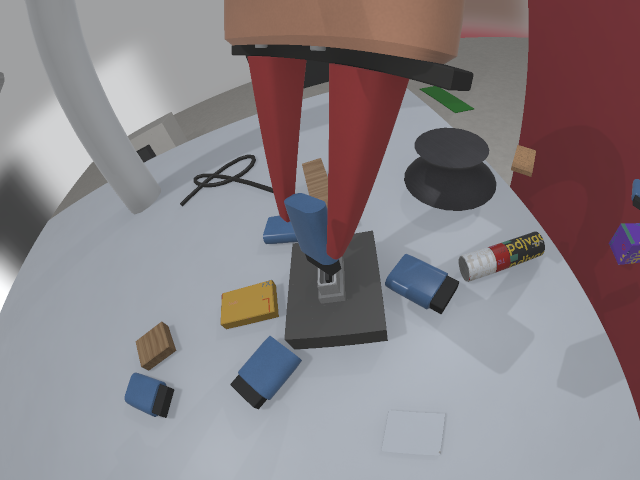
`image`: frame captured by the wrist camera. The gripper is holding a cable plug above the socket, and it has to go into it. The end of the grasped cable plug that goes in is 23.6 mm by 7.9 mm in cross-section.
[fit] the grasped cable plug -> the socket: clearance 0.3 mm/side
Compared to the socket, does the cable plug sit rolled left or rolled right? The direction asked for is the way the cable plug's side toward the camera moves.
right

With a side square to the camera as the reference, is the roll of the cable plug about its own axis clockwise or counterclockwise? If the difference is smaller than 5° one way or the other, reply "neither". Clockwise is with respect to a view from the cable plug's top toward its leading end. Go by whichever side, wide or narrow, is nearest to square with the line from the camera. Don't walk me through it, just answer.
counterclockwise

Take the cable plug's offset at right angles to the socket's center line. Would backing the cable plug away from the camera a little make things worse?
No

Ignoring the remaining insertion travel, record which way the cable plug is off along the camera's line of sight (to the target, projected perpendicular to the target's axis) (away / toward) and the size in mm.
Toward, 1.6 mm

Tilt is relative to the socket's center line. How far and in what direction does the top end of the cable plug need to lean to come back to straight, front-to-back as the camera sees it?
11° toward the camera

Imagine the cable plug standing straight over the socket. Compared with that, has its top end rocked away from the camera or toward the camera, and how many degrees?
Away from the camera, 11 degrees.

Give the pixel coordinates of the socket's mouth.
[326, 266]

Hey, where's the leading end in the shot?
[323, 264]

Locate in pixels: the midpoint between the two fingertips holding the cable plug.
[308, 235]

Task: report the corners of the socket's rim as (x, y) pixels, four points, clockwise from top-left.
[320, 251], [333, 249], [334, 282], [319, 284]

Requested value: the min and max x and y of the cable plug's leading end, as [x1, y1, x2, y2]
[306, 253, 342, 276]

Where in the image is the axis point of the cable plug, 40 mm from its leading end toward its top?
[304, 205]

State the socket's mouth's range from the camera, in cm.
17.0 cm

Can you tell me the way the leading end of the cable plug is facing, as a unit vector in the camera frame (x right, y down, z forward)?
[0.24, 0.78, 0.57]

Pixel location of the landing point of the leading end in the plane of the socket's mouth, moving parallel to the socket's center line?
[325, 268]
